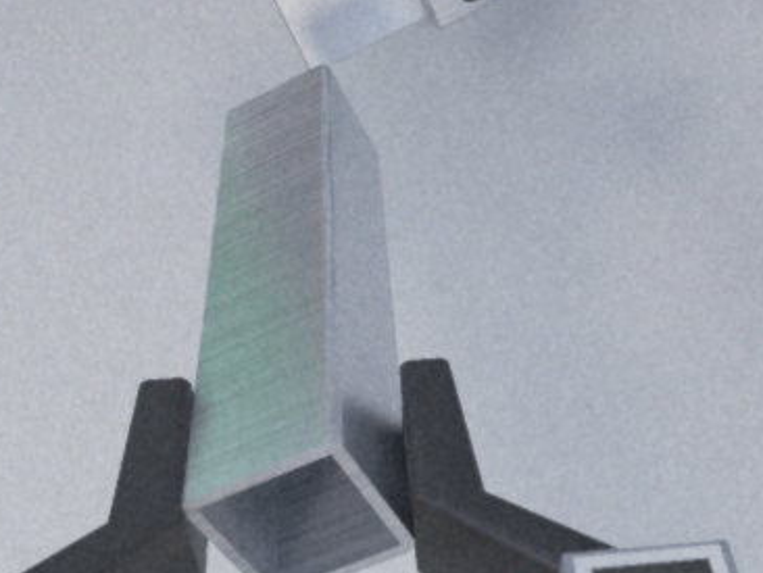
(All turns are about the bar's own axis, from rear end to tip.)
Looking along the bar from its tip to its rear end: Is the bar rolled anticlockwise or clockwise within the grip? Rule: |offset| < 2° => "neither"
clockwise
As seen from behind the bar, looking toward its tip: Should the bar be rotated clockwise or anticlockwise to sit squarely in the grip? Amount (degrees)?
24° clockwise
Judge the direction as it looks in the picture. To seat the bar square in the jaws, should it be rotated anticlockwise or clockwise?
clockwise
